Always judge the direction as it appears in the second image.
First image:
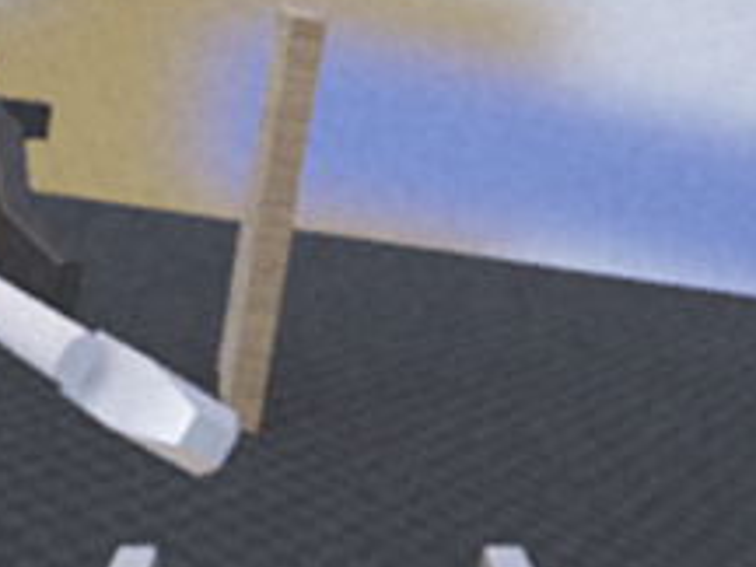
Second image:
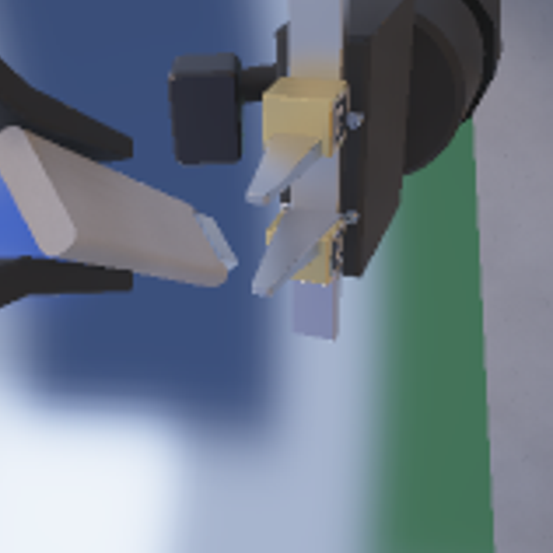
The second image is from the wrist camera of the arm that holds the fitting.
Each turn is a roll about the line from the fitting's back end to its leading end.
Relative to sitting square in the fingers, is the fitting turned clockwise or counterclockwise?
Counterclockwise

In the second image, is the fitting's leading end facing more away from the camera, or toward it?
Away
